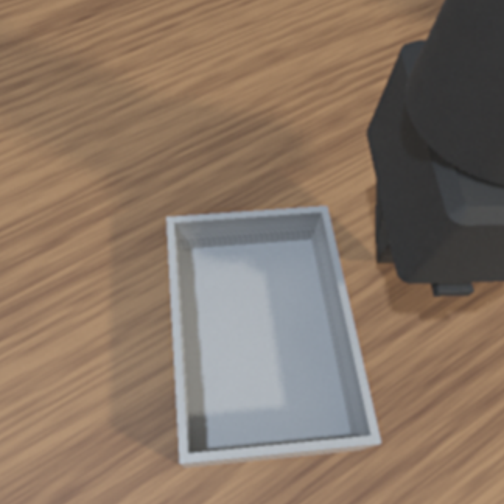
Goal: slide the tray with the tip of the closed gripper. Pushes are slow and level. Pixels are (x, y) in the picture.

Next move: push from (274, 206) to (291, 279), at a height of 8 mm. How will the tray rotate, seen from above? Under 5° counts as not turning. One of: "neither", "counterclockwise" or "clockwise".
clockwise
